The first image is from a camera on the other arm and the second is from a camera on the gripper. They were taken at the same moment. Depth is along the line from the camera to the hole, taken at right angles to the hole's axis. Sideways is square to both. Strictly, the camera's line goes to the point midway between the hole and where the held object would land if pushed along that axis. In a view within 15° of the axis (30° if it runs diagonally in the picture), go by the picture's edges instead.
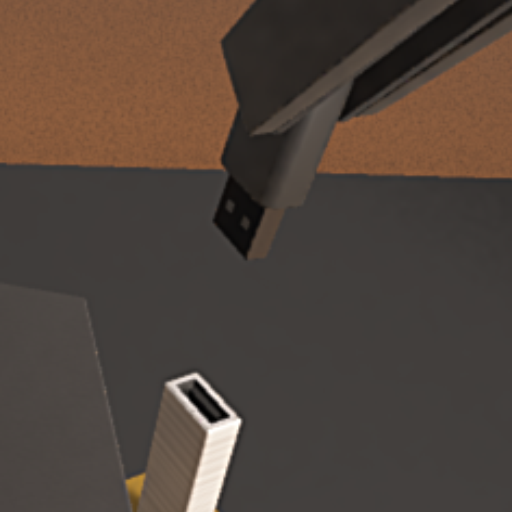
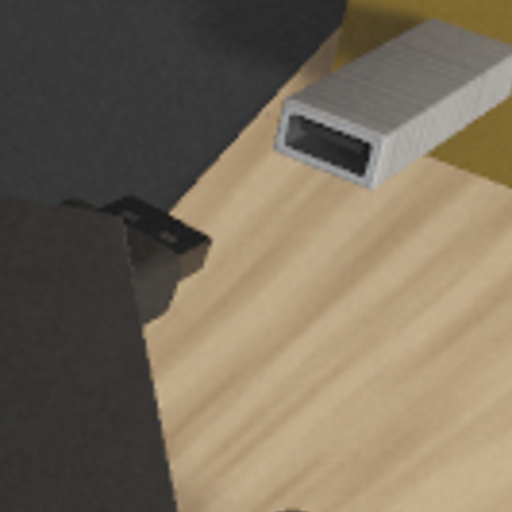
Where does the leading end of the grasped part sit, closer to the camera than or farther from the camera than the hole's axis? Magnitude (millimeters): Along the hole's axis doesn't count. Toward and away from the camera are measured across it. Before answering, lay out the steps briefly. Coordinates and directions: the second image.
The second image: tip at (166, 231), hole at (327, 144)
The first image: tip at (238, 239), hole at (202, 400)
Let g be the gap along the axis, d the offset away from the second image's camera, and s the offset downward in the second image
s ≈ -1.2 mm
In the second image it looks 21.4 mm out along the axis: 0.53 g + 0.85 d = 21.4
In the first image it looks 29.6 mm out along the axis: 0.74 g - 0.05 d - 0.67 s = 29.6
Solving: g = 39.0 mm, d = 0.9 mm
Answer: Farther, 0.9 mm

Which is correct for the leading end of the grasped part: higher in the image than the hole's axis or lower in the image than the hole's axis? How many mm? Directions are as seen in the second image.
Higher, 1.2 mm

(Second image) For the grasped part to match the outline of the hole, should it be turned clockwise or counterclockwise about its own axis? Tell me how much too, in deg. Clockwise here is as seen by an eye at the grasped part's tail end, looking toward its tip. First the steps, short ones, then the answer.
Across its tip, its midline runs from (125, 208) to (208, 254)
Matched to the hole, that would run from (124, 213) to (209, 249)
So it's rolled about 6° clockwise
Answer: Counterclockwise, 6°
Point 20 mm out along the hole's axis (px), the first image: (222, 325)
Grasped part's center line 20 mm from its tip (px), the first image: (275, 142)
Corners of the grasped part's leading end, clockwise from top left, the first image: (211, 221), (231, 219), (266, 258), (245, 260)
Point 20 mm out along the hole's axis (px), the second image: (255, 188)
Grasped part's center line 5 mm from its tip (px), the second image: (146, 241)
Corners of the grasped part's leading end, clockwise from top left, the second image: (131, 192), (214, 237), (202, 270), (120, 224)
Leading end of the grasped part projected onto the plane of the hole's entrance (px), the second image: (317, 139)
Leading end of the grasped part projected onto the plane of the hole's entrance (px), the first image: (198, 395)
